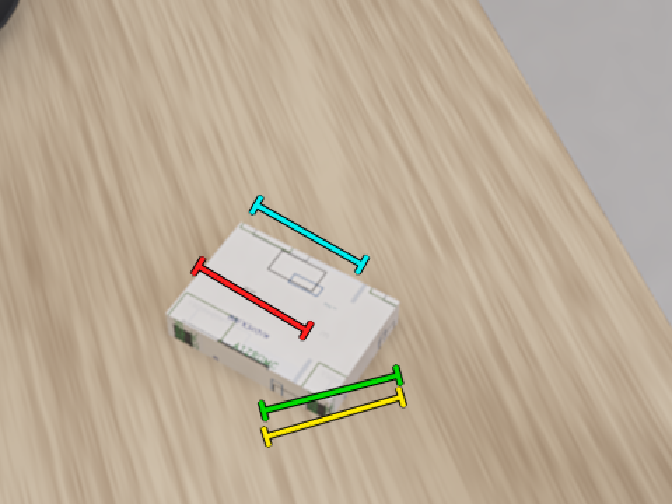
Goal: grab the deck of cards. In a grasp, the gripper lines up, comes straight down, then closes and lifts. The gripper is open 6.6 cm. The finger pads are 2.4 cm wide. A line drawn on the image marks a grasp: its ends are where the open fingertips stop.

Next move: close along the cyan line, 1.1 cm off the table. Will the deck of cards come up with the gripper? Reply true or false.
false
